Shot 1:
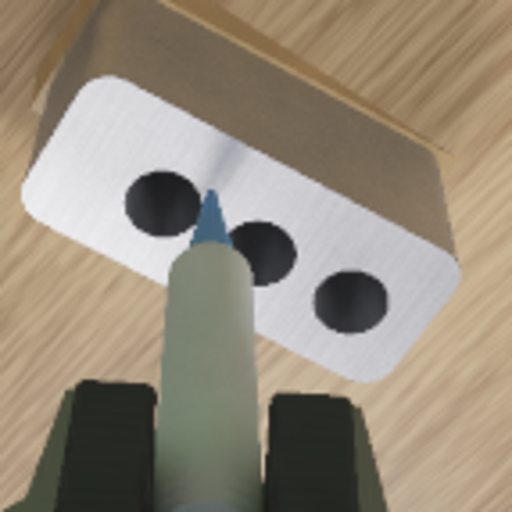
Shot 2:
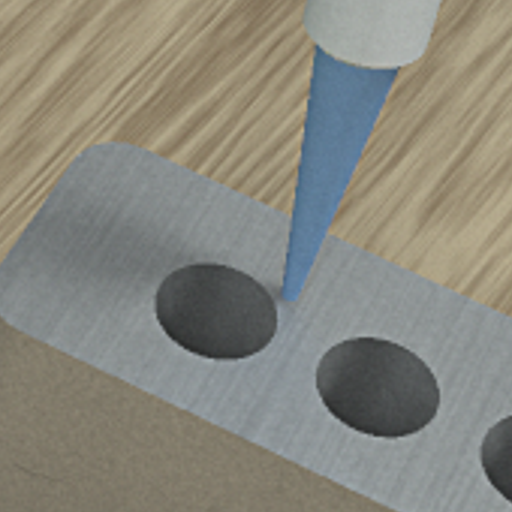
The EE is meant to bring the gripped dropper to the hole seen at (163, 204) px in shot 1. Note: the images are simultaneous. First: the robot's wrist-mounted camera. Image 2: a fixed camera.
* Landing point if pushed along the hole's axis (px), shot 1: [211, 193]
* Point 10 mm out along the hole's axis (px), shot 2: [236, 242]

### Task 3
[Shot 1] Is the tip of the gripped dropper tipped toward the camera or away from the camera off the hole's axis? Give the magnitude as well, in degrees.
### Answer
Away, 8°

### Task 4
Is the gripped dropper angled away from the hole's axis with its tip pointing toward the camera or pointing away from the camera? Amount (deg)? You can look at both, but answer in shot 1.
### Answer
Away, 8°
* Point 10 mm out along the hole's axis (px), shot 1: [159, 238]
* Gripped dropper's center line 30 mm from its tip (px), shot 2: [360, 47]
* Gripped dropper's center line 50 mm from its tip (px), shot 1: [209, 341]
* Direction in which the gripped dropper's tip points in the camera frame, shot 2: [-0.16, 0.77, 0.62]

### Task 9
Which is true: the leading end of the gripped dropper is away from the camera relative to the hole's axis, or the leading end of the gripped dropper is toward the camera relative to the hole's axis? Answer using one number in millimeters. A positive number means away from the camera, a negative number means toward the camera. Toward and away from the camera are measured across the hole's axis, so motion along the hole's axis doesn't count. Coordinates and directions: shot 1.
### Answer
-2.7

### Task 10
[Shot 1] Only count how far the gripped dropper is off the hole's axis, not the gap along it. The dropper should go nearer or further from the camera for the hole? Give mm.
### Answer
Further, 2.7 mm.
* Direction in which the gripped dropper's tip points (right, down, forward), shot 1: [0.05, -0.31, 0.95]
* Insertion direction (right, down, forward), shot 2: [-0.15, 0.67, 0.73]
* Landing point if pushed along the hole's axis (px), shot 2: [289, 297]
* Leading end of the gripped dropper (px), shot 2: [289, 295]

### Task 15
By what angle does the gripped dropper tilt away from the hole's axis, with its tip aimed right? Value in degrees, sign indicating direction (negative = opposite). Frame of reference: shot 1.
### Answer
-1
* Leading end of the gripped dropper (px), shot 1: [211, 194]
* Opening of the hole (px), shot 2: [216, 311]

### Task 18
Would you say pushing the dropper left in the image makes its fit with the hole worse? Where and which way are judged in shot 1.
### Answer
No

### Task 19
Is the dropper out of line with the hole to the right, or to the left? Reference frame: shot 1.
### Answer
right

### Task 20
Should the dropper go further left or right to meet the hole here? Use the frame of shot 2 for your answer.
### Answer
left

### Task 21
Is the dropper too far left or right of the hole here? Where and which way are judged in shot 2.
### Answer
right

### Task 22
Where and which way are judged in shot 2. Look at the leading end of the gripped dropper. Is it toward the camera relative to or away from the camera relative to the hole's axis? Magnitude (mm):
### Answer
Away, 4.5 mm

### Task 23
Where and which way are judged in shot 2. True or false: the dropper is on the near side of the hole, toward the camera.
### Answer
False
